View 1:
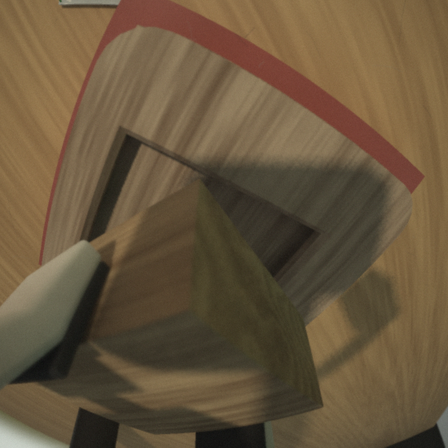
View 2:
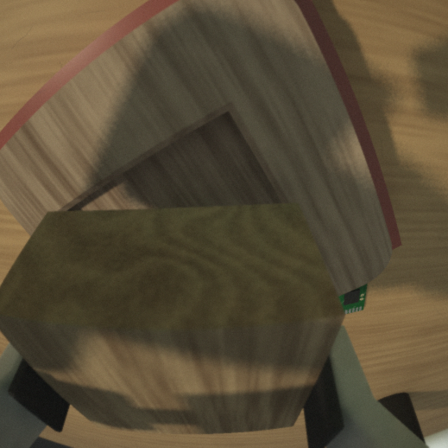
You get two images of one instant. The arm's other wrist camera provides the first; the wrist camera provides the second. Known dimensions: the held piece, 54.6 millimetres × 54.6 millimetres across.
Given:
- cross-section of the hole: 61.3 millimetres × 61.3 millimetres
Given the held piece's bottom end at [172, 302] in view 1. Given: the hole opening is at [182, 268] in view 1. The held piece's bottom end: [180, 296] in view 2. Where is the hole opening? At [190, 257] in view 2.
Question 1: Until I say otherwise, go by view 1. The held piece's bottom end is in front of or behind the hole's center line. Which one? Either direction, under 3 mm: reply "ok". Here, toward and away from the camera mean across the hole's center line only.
ok
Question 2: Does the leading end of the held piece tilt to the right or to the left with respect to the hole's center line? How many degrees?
2° left
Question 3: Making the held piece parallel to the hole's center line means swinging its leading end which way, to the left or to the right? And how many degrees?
2° right
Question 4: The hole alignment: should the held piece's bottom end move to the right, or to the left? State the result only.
Right
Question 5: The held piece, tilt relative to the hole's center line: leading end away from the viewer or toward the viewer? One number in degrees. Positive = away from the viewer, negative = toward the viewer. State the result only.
-3
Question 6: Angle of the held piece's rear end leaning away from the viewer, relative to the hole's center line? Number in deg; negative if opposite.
3
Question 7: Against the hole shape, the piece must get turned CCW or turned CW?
CCW
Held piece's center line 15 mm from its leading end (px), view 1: [166, 351]
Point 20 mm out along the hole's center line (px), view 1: [174, 320]
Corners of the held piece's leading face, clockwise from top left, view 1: [39, 273], [199, 177], [302, 317], [161, 360]
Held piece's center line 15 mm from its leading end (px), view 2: [177, 345]
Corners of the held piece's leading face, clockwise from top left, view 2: [48, 210], [297, 202], [277, 343], [111, 347]
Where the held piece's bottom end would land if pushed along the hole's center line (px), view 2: [186, 259]
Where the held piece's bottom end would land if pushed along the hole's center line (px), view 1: [178, 267]
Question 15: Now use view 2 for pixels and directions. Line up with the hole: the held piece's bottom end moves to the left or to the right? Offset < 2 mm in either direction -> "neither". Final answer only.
neither
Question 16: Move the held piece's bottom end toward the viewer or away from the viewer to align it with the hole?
Toward
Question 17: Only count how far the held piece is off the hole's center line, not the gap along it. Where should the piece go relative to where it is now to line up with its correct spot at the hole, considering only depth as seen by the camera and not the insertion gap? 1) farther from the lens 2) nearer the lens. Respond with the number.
2
